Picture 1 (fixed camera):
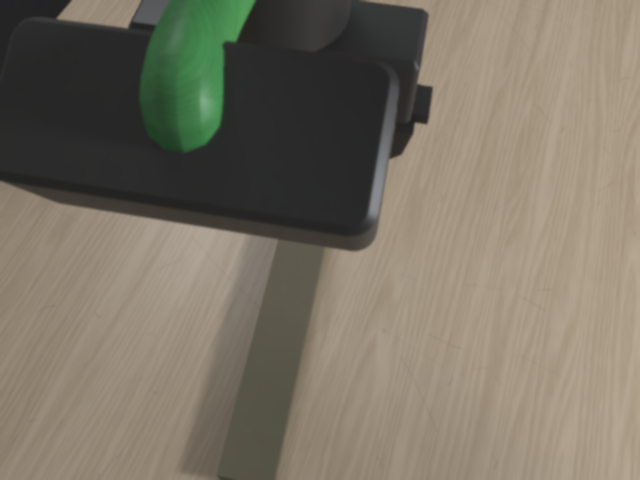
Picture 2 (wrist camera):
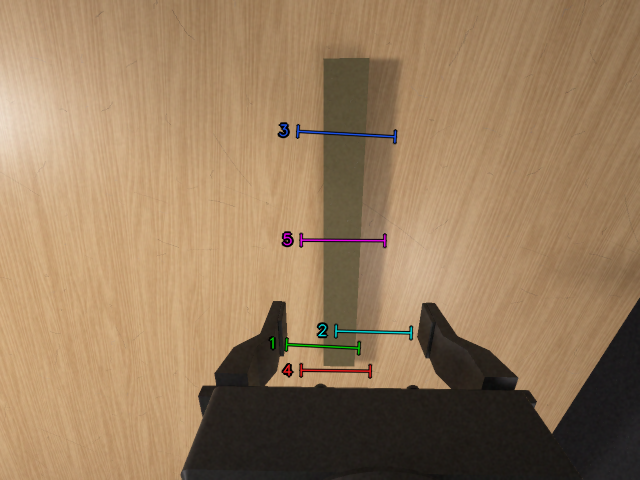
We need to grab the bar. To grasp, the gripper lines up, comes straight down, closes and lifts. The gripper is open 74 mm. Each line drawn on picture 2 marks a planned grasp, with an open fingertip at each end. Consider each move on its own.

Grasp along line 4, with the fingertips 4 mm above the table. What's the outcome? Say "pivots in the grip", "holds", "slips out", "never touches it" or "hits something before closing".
never touches it

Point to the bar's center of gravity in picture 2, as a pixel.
(341, 240)

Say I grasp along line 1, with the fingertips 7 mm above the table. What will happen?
It's held firmly, and lifts cleanly.

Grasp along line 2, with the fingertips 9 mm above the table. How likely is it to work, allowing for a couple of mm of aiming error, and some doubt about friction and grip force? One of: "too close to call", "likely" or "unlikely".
unlikely
